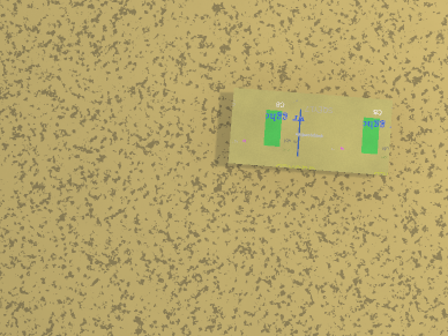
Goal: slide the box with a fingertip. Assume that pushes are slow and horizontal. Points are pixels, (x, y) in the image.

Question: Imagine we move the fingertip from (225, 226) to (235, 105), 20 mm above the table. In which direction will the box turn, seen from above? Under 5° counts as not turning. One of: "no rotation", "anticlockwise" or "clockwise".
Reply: clockwise
